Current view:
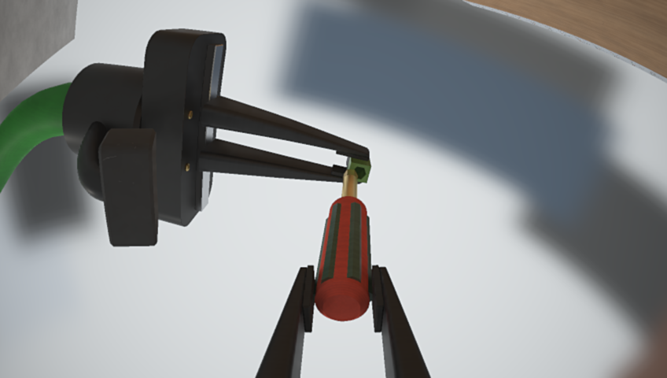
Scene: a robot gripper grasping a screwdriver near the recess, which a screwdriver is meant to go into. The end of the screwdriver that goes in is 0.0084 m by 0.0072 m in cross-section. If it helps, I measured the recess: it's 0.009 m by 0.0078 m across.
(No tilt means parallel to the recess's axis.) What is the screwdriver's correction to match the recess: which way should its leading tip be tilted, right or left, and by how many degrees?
Left, 3 degrees
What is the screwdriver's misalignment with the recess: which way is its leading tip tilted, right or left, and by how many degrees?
Right, 3 degrees
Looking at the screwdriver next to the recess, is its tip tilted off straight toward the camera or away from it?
Its tip is tilted off away from the camera.
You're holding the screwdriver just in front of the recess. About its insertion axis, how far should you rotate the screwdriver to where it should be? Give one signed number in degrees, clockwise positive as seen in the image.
+10°
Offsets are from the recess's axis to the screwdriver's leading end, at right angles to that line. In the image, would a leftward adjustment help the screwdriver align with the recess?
No
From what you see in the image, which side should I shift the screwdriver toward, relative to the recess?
The right
